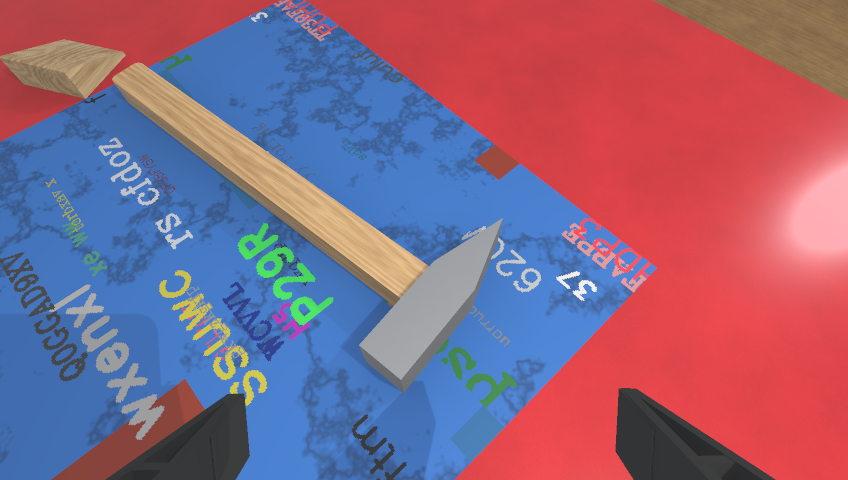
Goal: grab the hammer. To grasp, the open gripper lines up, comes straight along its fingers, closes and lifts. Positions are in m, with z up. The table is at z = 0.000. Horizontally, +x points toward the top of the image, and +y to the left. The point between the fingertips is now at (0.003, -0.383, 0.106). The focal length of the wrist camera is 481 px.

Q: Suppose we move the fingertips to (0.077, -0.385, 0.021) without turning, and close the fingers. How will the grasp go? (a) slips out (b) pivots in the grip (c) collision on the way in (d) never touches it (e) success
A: a

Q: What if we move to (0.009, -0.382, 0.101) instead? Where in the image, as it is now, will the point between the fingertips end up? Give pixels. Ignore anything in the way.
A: (429, 398)

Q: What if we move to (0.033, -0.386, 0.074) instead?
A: (440, 343)

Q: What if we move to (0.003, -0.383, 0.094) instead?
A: (431, 430)

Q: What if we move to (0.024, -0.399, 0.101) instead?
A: (491, 344)

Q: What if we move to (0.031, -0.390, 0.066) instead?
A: (451, 355)
